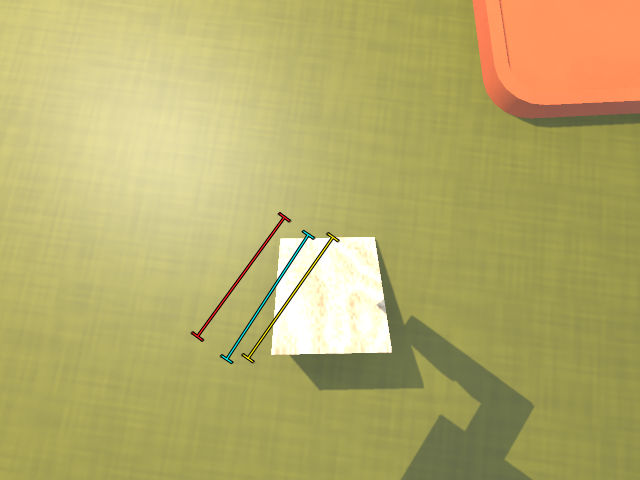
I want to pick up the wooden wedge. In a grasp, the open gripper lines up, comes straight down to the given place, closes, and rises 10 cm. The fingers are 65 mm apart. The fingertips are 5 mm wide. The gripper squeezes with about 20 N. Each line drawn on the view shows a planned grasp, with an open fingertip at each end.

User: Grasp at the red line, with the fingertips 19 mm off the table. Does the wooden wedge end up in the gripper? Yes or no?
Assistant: No
